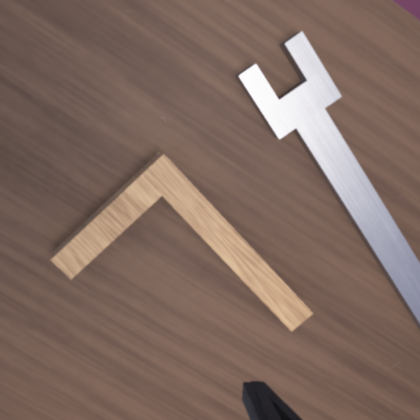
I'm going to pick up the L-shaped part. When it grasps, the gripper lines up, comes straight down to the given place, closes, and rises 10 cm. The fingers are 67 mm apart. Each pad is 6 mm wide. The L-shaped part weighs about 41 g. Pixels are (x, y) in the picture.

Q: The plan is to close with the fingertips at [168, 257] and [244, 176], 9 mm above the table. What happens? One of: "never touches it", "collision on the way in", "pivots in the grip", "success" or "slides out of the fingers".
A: success
